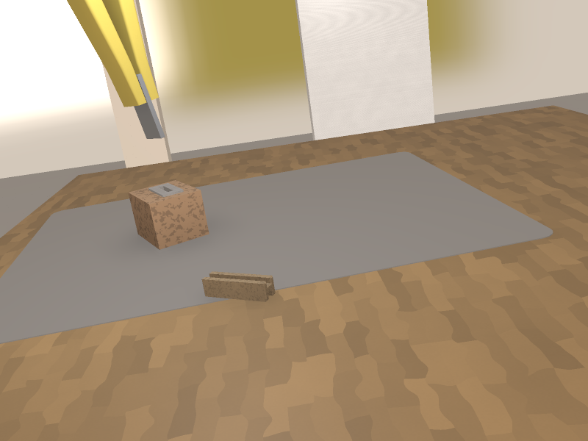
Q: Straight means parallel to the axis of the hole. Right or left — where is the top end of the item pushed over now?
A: It is pushed over to the left.
